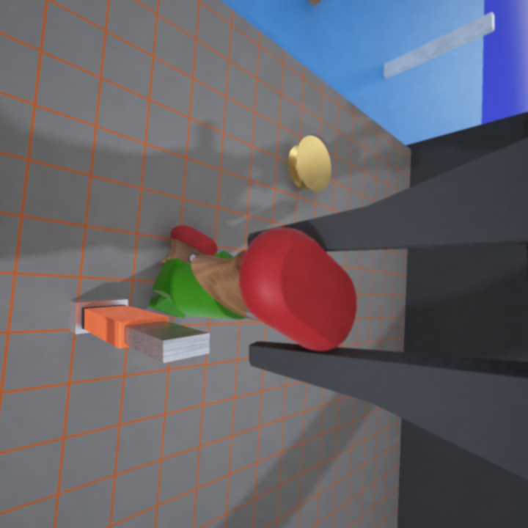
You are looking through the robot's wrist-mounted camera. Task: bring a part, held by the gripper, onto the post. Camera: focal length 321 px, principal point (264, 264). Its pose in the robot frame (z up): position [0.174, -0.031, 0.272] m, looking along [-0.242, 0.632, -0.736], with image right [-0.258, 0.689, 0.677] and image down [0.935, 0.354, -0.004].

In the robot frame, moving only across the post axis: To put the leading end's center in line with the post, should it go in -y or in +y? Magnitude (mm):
10.9 mm +y
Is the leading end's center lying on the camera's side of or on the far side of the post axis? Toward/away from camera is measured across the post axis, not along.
camera's side
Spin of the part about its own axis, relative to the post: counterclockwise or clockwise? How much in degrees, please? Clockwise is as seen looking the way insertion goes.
29 degrees clockwise
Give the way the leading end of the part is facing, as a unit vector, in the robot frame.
[0.04, -0.01, -1.00]
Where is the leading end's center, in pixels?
(185, 288)
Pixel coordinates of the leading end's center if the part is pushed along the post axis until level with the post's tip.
(184, 288)
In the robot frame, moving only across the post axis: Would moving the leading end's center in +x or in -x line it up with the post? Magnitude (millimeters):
24.3 mm +x
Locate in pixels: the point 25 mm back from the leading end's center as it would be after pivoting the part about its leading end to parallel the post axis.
(217, 292)
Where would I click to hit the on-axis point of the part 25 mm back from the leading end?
(218, 289)
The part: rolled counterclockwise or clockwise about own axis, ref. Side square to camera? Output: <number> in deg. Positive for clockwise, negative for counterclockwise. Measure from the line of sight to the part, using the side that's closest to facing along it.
25
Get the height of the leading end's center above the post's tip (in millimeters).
1.1
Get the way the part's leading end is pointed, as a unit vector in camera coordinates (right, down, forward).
[-0.70, 0.04, 0.72]
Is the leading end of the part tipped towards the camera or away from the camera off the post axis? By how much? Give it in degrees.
1 degree towards
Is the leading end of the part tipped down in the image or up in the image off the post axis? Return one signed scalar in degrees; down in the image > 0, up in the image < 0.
2
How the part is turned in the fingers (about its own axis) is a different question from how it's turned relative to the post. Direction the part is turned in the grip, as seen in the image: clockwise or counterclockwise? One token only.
clockwise
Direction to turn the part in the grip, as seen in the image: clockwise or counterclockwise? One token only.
counterclockwise
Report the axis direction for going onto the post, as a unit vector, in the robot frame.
[0.00, 0.00, -1.00]
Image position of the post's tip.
(187, 347)
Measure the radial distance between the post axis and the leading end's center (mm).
26.6
